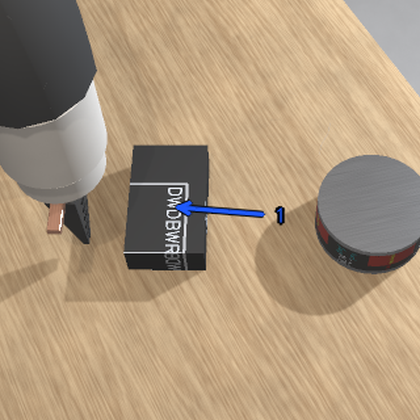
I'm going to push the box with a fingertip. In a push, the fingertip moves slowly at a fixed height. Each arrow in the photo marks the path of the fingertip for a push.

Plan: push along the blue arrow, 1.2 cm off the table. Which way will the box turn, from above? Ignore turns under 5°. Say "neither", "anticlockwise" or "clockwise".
neither

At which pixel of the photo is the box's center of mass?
(168, 206)

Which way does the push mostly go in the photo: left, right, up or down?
left

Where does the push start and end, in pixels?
From (262, 214) to (178, 207)
